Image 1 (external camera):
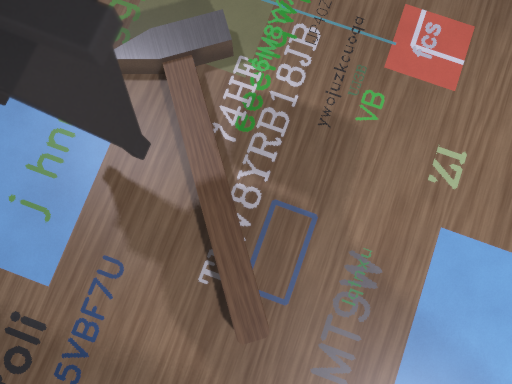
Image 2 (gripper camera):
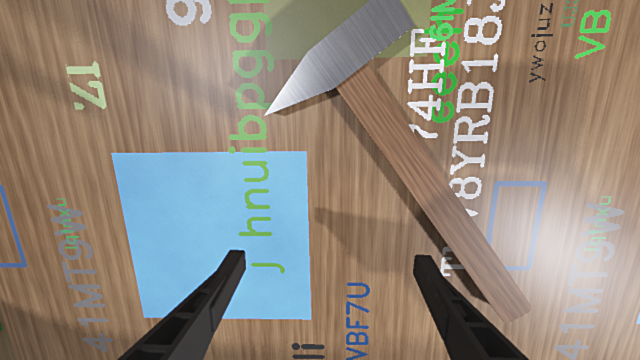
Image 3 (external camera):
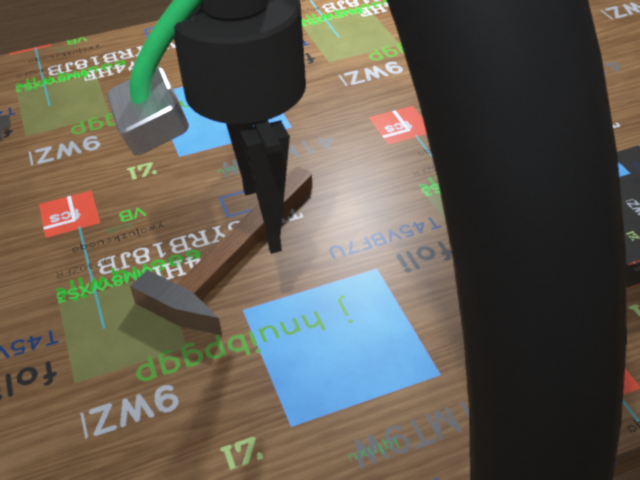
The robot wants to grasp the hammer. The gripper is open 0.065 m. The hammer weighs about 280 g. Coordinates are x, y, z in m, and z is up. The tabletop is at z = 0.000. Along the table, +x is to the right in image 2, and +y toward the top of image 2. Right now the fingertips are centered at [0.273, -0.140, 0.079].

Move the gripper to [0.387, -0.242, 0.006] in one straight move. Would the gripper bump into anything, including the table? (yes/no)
no

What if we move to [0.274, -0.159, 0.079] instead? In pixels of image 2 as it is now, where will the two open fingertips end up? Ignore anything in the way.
[252, 301] and [412, 306]

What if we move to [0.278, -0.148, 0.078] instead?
[261, 276] and [425, 281]

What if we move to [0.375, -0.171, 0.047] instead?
[466, 286] and [598, 290]

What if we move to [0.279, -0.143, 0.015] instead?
[286, 209] and [396, 211]
